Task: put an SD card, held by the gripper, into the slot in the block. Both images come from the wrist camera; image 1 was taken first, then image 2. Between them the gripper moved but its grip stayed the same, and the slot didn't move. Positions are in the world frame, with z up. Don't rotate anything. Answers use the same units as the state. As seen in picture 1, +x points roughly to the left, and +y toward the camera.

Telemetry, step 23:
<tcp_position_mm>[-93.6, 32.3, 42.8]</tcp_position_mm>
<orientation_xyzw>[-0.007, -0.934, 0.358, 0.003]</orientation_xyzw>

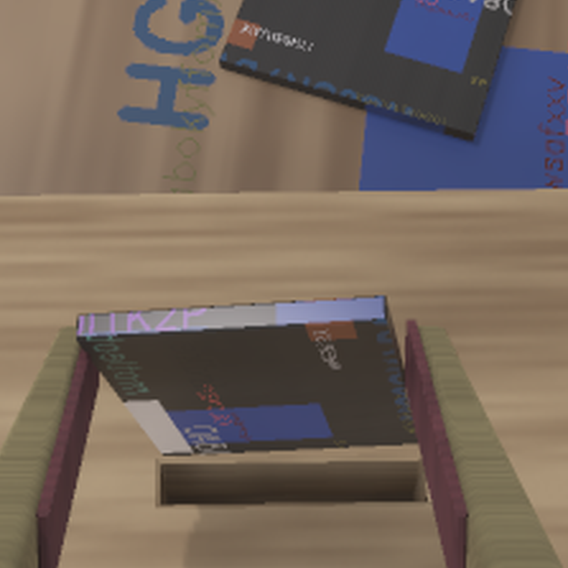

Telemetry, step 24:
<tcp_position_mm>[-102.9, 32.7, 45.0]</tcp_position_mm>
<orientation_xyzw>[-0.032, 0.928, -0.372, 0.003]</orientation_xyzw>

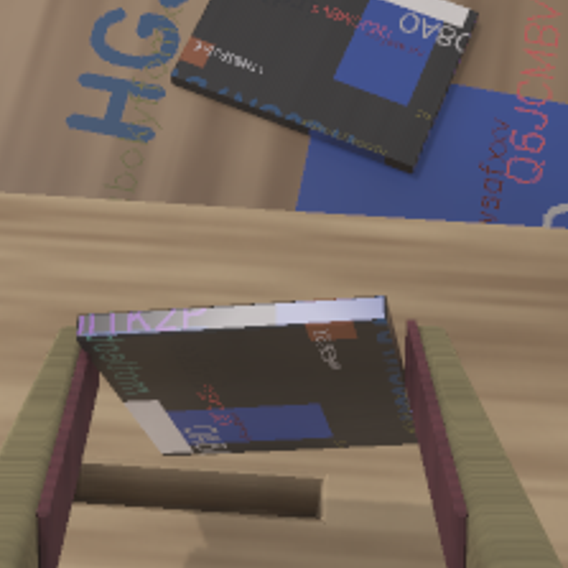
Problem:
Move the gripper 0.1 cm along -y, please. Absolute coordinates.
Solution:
[-102.9, 31.7, 45.0]

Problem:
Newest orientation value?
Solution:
[-0.032, 0.928, -0.372, 0.003]

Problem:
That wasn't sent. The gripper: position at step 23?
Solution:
[-93.6, 32.3, 42.8]
